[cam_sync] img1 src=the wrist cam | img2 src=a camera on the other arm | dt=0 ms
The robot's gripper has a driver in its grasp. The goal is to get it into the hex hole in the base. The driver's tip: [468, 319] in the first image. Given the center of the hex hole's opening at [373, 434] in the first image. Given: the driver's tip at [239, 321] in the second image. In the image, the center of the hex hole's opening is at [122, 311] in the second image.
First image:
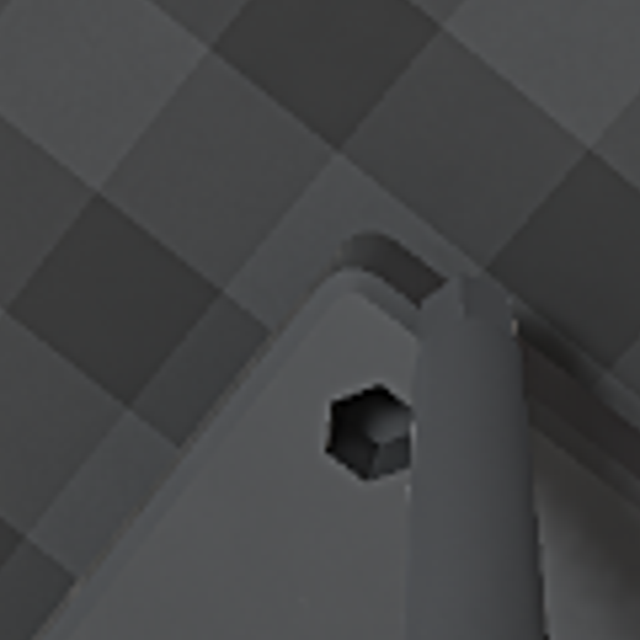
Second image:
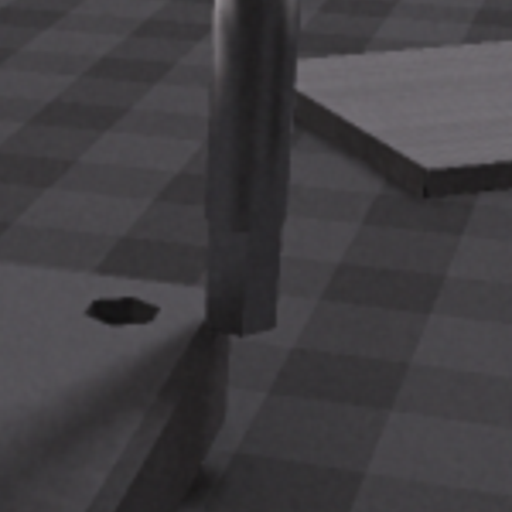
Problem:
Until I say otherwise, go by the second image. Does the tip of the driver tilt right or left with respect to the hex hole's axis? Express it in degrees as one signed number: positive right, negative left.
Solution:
0
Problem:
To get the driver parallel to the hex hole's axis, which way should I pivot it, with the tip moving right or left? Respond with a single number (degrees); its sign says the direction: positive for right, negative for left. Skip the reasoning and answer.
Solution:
0
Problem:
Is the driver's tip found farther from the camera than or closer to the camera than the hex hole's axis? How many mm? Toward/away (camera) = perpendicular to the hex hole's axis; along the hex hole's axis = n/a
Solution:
Closer, 2 mm
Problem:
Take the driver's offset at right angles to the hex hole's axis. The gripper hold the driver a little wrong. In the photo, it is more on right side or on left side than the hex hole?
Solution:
Right side
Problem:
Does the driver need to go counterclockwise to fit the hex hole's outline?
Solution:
No
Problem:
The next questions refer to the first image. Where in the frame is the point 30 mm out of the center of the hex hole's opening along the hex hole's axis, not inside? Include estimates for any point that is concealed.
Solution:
[318, 604]
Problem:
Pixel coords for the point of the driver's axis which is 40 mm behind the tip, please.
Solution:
[473, 566]
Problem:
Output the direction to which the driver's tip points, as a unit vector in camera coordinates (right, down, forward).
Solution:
[-0.03, -0.41, 0.91]
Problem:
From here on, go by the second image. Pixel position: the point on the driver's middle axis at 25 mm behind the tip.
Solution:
[255, 43]
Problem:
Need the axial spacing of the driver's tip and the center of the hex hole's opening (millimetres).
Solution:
0 mm
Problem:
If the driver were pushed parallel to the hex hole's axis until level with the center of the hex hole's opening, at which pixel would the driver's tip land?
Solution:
[239, 325]
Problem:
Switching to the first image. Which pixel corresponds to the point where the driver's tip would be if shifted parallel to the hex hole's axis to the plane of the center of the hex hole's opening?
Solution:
[468, 318]
